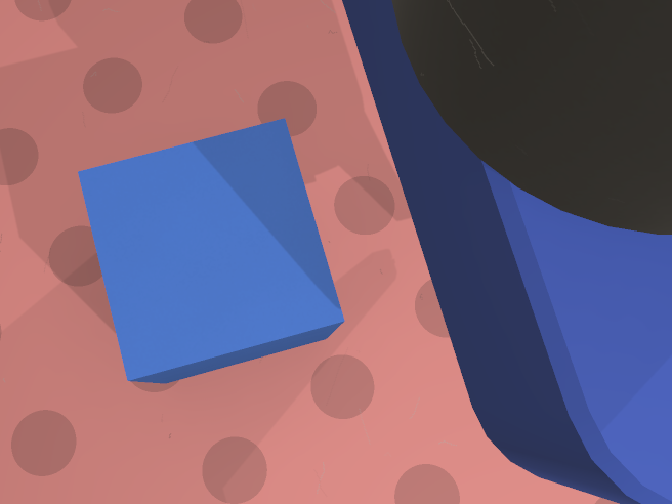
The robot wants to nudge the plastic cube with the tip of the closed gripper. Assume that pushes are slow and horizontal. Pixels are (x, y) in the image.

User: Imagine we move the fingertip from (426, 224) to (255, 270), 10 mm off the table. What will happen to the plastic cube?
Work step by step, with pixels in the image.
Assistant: In the image, it goes mostly left.
The center of mass is at (218, 266). Projected to the push's height, it's at (223, 277).
The push's line passes through the center of mass.
Pushing left, through the center of mass, slides it with almost no turn.
Answer: It slides along with almost no turn.
